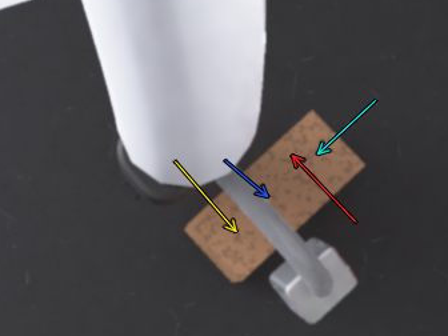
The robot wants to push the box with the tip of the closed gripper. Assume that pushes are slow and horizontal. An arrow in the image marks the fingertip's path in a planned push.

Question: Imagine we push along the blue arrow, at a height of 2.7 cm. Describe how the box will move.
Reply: It slides along with almost no turn.
